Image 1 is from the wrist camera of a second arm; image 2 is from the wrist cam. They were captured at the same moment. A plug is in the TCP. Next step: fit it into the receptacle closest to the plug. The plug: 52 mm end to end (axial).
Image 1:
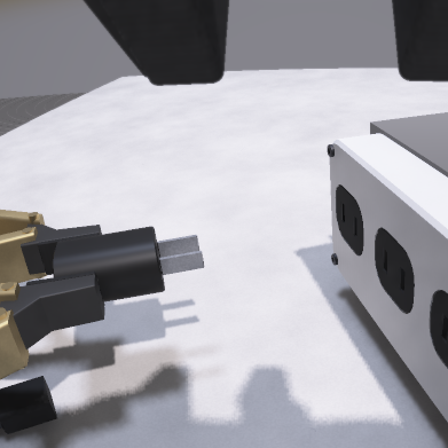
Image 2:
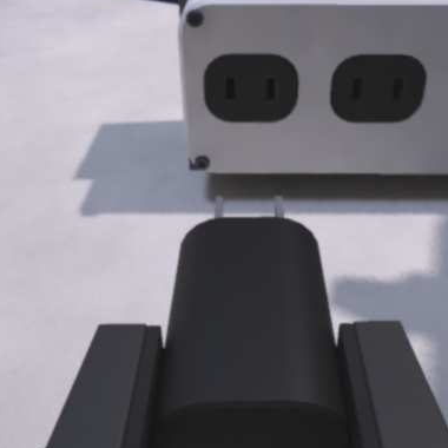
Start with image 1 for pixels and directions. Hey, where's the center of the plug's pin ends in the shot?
(200, 250)
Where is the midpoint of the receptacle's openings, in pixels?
(348, 219)
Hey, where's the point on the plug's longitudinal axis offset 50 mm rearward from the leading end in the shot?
(66, 273)
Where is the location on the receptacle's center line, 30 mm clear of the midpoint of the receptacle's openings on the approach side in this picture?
(272, 234)
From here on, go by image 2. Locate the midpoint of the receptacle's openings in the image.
(250, 89)
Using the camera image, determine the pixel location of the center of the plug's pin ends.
(249, 207)
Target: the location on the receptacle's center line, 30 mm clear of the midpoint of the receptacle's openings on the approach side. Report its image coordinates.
(250, 138)
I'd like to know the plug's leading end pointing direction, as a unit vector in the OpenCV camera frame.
[-0.02, -0.47, 0.88]
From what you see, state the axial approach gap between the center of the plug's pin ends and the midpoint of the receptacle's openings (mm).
57.0 mm
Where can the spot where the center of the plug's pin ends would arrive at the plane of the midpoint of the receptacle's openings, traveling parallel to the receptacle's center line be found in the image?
(250, 93)
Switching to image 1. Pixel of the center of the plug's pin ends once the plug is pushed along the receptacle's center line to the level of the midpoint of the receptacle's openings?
(348, 222)
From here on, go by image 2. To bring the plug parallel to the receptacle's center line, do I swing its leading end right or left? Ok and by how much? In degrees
Right, 1°
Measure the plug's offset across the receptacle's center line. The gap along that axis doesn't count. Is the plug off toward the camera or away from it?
away
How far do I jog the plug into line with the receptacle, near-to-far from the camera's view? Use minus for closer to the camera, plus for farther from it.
-1.5 mm
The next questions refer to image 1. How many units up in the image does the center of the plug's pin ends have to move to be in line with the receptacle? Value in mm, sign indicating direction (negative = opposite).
1.3
